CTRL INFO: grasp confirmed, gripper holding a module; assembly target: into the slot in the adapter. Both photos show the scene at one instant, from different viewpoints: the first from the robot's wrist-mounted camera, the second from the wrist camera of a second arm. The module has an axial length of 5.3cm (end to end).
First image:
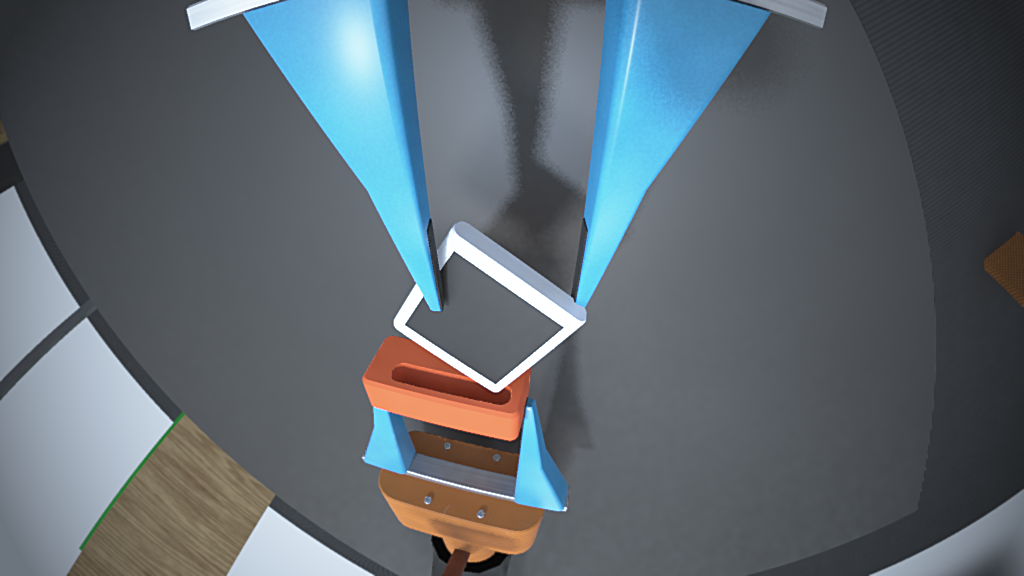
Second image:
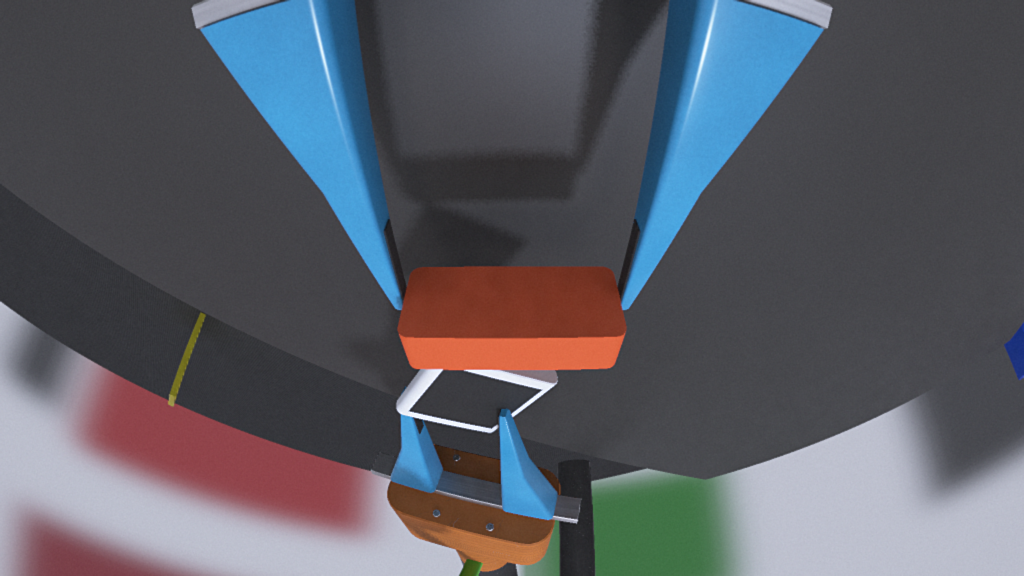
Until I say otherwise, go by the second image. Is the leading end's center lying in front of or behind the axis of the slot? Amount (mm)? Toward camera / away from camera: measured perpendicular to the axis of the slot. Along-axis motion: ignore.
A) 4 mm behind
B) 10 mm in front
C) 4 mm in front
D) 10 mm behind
A

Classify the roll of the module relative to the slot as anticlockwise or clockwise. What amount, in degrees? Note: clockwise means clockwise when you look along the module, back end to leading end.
3 degrees clockwise

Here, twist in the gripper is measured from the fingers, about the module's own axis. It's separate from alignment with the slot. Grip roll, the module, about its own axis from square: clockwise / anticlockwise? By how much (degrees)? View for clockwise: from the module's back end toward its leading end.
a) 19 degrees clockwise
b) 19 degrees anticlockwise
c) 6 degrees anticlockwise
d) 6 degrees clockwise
a
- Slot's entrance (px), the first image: (449, 383)
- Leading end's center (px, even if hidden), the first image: (449, 353)
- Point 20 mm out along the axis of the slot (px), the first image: (445, 350)
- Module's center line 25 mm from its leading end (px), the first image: (479, 320)
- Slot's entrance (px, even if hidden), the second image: (501, 348)
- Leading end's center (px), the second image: (503, 362)
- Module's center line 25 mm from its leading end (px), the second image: (473, 391)
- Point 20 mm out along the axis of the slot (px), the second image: (503, 379)
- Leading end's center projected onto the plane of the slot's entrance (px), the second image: (502, 339)
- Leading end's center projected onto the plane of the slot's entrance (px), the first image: (451, 376)
